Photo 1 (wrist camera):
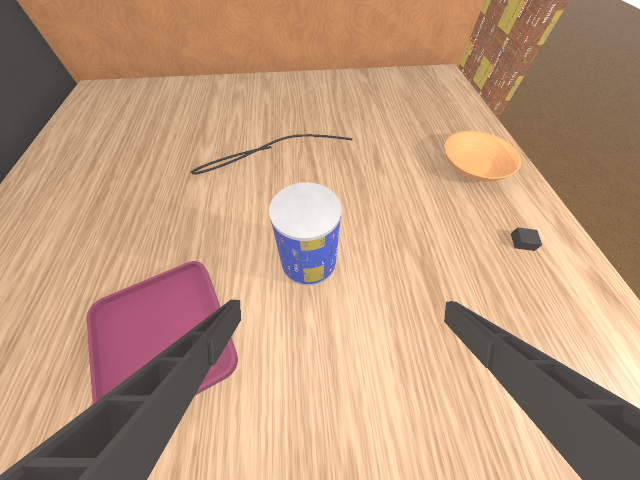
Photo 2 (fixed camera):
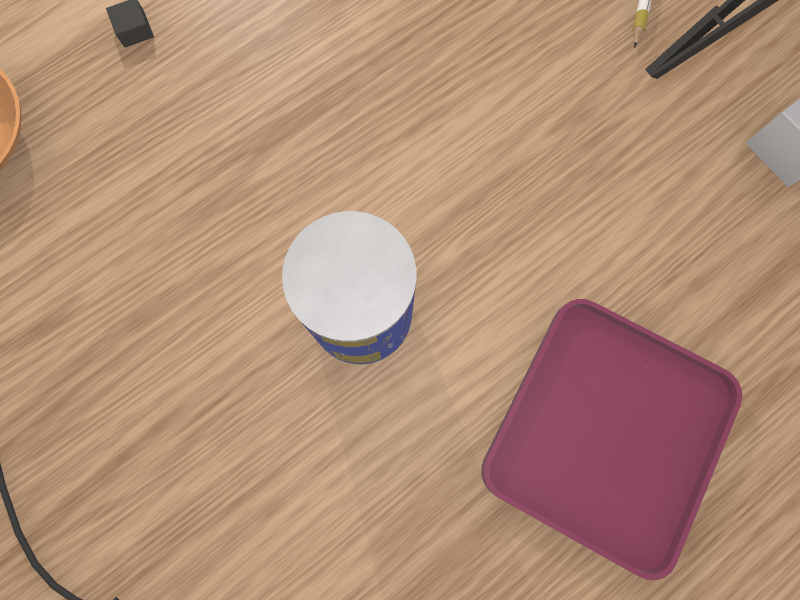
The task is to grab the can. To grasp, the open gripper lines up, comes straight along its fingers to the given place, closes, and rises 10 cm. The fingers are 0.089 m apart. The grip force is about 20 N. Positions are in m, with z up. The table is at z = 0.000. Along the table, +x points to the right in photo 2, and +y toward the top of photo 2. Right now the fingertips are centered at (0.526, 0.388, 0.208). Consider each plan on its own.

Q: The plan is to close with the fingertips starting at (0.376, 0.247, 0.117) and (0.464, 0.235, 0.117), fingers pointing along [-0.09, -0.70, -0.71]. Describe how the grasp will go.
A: The fingers miss it, and close on air.

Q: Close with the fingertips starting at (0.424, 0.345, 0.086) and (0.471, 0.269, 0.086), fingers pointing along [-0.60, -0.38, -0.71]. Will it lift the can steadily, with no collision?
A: No

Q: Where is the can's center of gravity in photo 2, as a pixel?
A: (356, 297)

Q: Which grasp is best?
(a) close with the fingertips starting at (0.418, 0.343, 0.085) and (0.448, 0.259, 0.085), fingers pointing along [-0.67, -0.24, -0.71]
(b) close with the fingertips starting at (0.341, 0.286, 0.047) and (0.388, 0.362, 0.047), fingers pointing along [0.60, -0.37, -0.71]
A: (a)

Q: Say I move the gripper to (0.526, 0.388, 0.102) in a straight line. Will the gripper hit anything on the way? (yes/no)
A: no

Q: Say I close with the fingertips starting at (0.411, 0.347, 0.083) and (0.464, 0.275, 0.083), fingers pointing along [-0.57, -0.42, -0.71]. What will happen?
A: It slips out as the fingers close.

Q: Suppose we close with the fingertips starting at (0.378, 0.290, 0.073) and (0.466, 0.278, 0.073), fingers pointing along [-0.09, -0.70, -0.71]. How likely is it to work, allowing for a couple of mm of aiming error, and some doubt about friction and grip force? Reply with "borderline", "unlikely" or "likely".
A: likely

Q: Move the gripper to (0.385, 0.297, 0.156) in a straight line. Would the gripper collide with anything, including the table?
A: No.

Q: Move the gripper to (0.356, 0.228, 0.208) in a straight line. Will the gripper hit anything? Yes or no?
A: No
